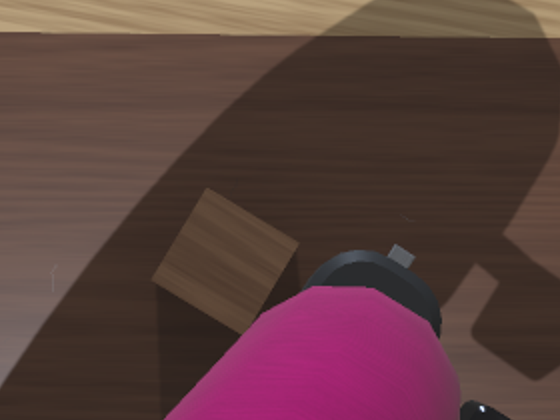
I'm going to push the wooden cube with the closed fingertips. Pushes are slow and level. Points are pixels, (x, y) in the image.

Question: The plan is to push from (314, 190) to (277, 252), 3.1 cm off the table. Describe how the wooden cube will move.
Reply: It slides, and turns clockwise by about 15° (seen from above).

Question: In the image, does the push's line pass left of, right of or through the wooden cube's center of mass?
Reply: Right of it

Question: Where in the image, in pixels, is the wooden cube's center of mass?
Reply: (225, 263)

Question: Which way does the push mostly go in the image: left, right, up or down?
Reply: down
